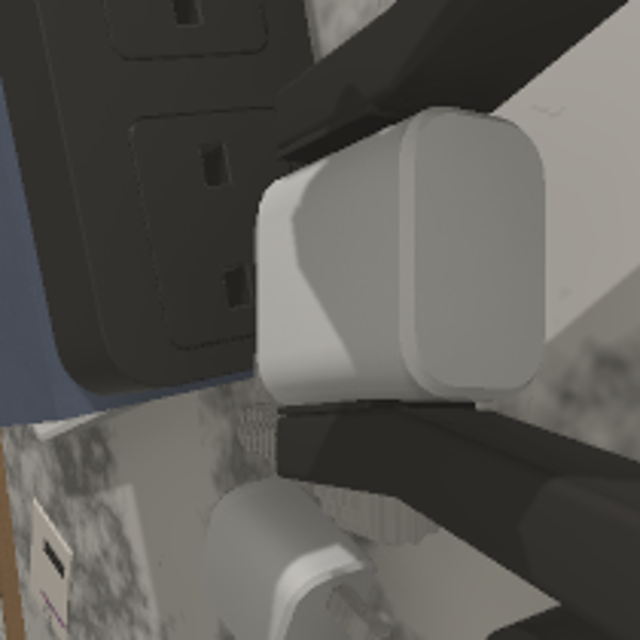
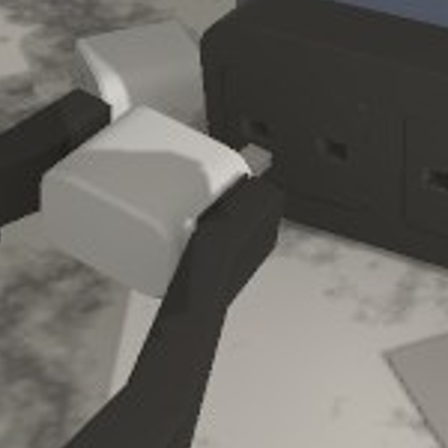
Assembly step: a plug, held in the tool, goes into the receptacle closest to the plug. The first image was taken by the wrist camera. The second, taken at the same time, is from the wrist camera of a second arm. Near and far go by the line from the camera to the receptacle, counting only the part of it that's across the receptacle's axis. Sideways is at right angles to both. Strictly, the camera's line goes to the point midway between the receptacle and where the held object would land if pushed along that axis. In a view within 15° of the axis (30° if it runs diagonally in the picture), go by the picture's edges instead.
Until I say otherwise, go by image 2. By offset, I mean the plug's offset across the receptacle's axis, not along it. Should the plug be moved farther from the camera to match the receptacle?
No
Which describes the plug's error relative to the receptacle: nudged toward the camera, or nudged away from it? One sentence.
It's nudged away from the camera.
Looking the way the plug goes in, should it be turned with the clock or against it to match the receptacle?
Against it
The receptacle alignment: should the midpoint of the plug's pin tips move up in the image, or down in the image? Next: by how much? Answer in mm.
12.6 mm down
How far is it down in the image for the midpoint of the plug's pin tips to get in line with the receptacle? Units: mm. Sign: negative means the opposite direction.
12.6
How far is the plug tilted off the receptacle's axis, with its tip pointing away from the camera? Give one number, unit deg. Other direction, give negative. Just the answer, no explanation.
0.0
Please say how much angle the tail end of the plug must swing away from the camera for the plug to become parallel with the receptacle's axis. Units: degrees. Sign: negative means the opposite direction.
0.0
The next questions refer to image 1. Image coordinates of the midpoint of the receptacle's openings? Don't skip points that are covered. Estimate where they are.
(227, 225)
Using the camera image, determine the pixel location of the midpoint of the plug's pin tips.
(262, 309)
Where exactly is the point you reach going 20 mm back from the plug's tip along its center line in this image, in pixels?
(337, 290)
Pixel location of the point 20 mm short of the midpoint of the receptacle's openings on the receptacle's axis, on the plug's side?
(295, 196)
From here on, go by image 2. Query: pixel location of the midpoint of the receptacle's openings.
(294, 140)
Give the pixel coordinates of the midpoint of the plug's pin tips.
(223, 135)
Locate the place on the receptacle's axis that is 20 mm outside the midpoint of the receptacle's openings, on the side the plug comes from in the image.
(251, 180)
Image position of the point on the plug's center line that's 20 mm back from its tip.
(177, 175)
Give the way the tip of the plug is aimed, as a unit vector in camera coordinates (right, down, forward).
[0.43, -0.54, 0.73]
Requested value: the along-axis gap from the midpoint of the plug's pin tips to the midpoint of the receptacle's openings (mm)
6.9
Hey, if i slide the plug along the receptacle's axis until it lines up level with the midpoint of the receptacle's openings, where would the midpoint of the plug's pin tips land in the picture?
(238, 122)
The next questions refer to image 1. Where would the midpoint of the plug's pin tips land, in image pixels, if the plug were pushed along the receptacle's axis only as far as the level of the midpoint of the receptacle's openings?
(240, 315)
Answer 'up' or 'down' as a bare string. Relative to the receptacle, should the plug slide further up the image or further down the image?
up
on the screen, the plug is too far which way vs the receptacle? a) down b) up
a
